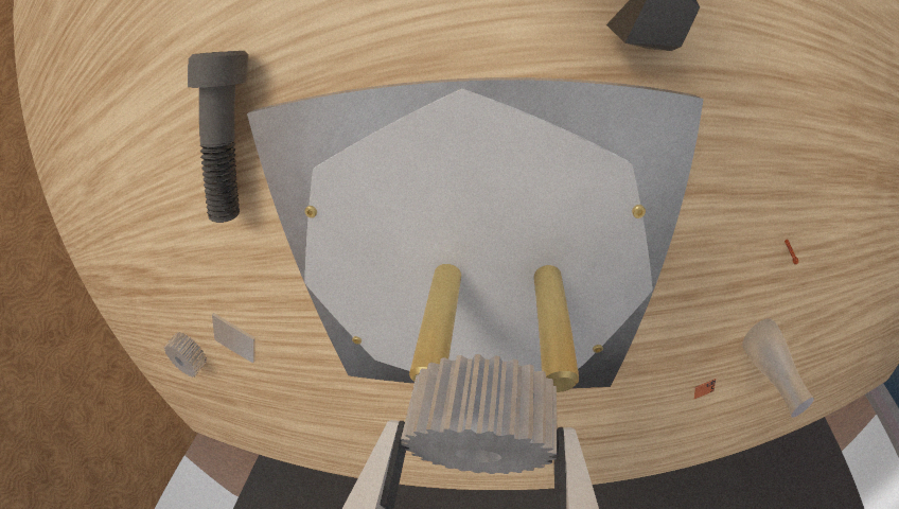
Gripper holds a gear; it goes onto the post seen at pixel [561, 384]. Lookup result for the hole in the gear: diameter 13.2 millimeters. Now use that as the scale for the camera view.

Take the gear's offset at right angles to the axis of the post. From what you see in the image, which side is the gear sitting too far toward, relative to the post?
The left

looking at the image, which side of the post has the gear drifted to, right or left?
left

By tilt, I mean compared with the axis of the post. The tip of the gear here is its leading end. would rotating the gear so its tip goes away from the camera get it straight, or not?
yes

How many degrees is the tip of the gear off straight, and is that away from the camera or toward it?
3°, toward the camera

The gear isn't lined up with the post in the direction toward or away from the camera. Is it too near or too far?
Too near

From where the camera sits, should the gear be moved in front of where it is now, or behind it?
behind

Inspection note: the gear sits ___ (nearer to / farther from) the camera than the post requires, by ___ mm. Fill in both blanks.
Nearer to, 11 mm

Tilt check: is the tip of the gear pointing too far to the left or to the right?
right
